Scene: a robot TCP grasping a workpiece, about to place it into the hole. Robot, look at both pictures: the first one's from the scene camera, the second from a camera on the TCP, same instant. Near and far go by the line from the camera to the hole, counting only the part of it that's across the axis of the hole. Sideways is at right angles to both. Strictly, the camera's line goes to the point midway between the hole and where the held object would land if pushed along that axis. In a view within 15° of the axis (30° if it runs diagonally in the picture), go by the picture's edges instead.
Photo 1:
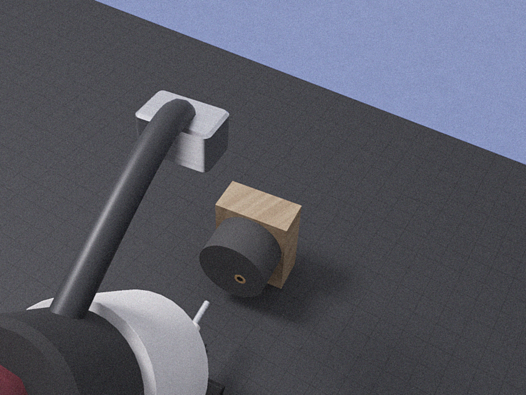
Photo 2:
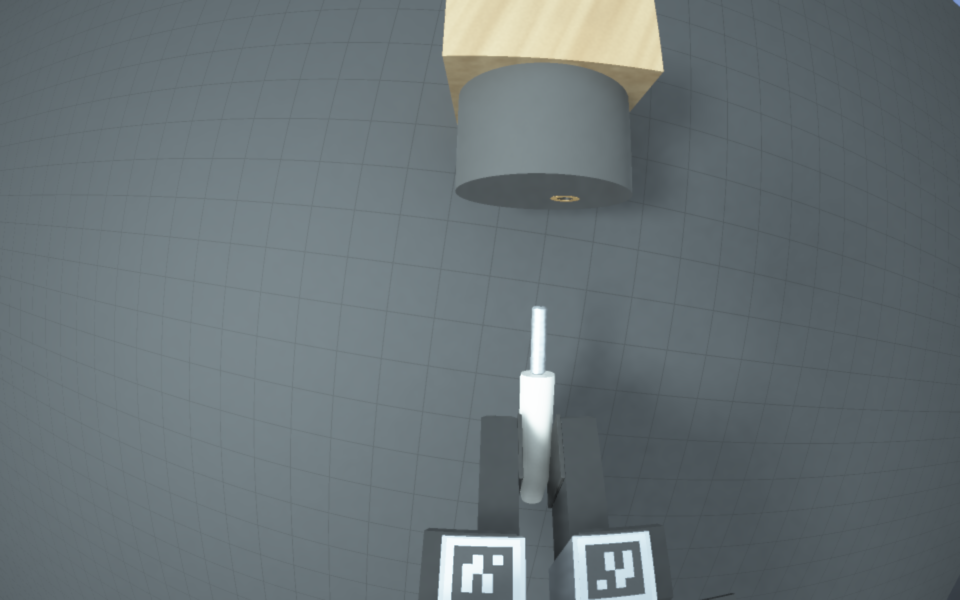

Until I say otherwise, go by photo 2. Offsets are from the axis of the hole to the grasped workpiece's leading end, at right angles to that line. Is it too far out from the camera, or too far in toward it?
Too far in toward the camera, 9 mm.
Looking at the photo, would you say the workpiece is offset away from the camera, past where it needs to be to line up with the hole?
No
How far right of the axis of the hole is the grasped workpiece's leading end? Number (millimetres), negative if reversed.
-6
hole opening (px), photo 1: (239, 279)
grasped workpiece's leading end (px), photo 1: (207, 302)
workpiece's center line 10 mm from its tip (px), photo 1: (199, 314)
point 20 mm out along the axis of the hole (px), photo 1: (225, 301)
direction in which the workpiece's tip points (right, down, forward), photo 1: [0.41, -0.67, 0.62]
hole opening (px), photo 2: (565, 198)
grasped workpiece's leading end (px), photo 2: (539, 306)
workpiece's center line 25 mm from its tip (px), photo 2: (536, 399)
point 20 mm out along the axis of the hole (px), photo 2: (564, 269)
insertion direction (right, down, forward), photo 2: [0.02, -1.00, -0.06]
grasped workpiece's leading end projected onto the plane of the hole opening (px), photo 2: (542, 191)
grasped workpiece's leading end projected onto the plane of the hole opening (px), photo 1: (229, 267)
